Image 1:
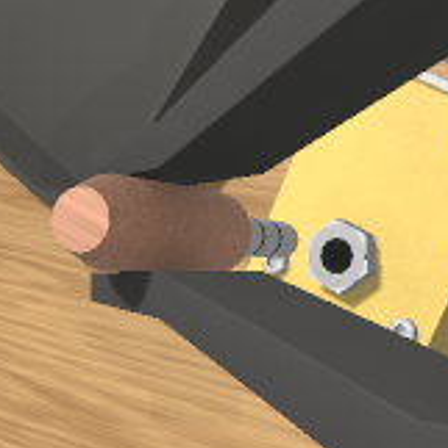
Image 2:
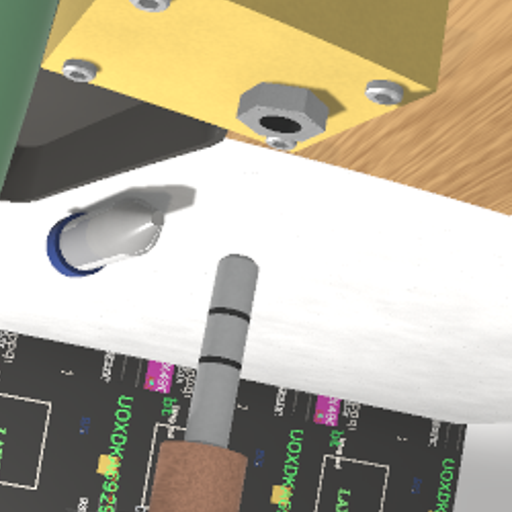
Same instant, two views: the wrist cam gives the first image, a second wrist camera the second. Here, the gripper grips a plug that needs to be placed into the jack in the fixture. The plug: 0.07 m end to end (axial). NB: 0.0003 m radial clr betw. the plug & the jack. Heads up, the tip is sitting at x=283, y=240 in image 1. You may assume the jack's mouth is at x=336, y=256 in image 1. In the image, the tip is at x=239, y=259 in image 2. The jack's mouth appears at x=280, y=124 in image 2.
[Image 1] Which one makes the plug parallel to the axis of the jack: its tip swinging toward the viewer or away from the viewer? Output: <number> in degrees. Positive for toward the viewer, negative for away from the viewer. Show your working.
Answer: If it were straight, the plug would be seen about 29° from end-on
It's seen about 21° from end-on
Its rear end leans 29 - 21 = 8° toward the viewer, so its tip points away from the viewer
Answer: 8
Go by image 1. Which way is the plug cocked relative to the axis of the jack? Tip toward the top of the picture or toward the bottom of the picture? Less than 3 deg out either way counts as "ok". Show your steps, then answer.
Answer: Tip at x=283, y=240
50 mm back along its center line: x=153, y=226
If it were straight, that would be at x=109, y=228
The difference has a component of 3.6 px toward the top of the picture
At about 7.14 px/mm, that's 3.6 / 7.14 = 0.5 mm
Its rear end leans asin(0.5 / 50) = 1° that way, so its tip points toward the bottom of the picture
Answer: ok
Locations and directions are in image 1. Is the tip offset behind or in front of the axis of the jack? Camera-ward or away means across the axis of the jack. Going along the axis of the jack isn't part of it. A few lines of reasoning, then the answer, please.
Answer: Image 1: tip at x=283, y=240, jack at x=336, y=256
Image 2: tip at x=239, y=259, jack at x=280, y=124
Let g be the gap along the axis, d the offset away from image 1's camera, and s the offset downward in image 1
s ≈ -2.2 mm
In image 1 it looks 9.4 mm out along the axis: 0.45 g + 0.89 d + 0.01 s = 9.4
In image 2 it looks 21.4 mm out along the axis: 0.93 g + 0.38 d + 0.02 s = 21.4
Solving: g = 23.6 mm, d = -1.4 mm
Answer: In front
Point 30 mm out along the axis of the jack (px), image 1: x=257, y=251
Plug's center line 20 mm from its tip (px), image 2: x=216, y=385
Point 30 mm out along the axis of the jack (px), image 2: x=246, y=304
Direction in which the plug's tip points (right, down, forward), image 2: [0.15, -0.97, 0.20]
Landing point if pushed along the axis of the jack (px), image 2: x=267, y=118
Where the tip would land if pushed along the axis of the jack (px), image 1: x=343, y=244
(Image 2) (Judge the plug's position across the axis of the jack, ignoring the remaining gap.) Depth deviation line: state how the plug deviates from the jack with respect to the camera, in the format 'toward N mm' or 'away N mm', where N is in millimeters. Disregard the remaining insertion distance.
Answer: toward 1.5 mm
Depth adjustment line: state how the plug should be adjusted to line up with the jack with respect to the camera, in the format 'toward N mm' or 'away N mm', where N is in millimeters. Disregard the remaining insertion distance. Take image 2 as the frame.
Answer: away 1.5 mm
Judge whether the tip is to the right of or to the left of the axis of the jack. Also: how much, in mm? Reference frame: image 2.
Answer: 2.2 mm left
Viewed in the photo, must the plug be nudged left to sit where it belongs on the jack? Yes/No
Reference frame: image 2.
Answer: No
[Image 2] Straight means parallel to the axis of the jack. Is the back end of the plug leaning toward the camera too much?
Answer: Yes
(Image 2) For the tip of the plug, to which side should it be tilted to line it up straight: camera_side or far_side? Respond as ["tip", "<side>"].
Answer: ["tip", "camera_side"]
